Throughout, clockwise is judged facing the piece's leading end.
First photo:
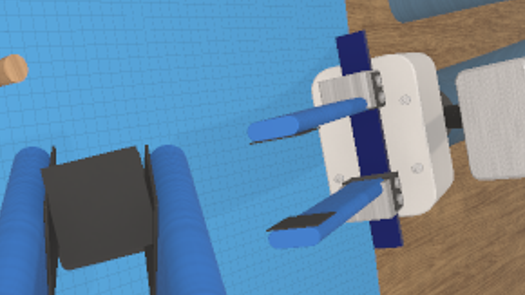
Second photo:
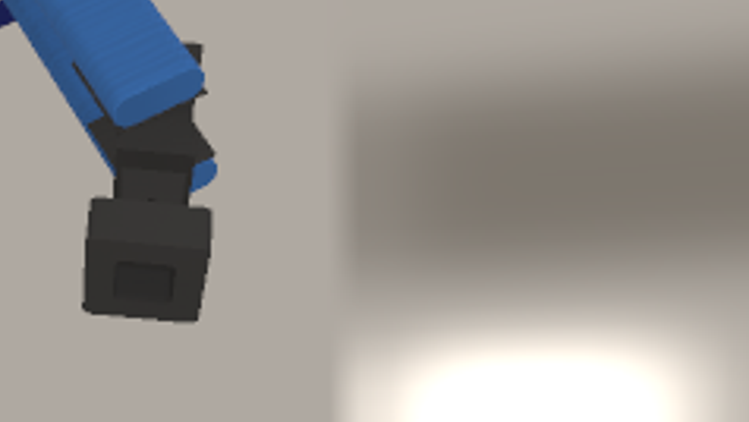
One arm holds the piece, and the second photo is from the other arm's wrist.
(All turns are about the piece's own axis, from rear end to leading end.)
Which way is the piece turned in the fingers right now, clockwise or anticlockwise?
clockwise
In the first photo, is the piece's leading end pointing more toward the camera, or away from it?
away
